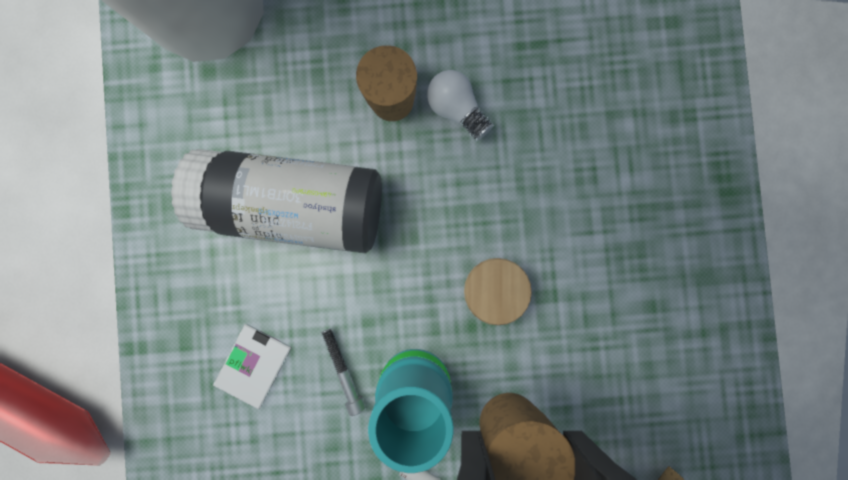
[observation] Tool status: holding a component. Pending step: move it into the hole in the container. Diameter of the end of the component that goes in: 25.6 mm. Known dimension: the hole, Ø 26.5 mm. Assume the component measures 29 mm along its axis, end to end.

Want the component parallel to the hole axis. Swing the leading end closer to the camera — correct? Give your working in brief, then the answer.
If it were straight, the component would be seen about 25° from end-on
It's seen about 27° from end-on
Its rear end leans 27 - 25 = 2° farther from the camera, so its leading end points closer to the camera
Final answer: no
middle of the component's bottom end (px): (509, 422)
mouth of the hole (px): (410, 430)
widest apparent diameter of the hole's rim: 71 px
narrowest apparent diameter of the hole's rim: 70 px
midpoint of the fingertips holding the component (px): (521, 454)
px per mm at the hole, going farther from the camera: 2.7
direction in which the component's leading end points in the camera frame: [0.00, 0.00, 1.00]
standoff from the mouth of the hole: 0.5 mm
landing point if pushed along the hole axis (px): (509, 421)
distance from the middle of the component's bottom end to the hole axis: 36.9 mm
